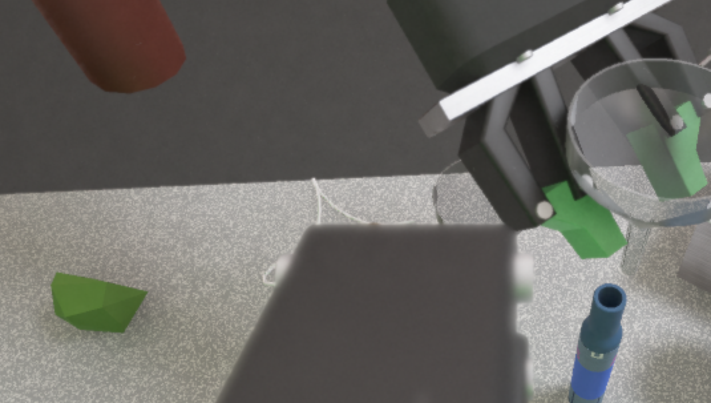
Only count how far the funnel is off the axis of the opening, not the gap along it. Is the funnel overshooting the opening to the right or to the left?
right
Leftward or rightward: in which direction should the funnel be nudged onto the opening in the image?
Leftward
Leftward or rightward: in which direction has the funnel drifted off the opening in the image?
Rightward
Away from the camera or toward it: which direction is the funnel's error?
Away from the camera.
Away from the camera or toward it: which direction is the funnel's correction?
Toward the camera.
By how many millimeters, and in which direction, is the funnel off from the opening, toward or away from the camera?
1.2 mm away from the camera
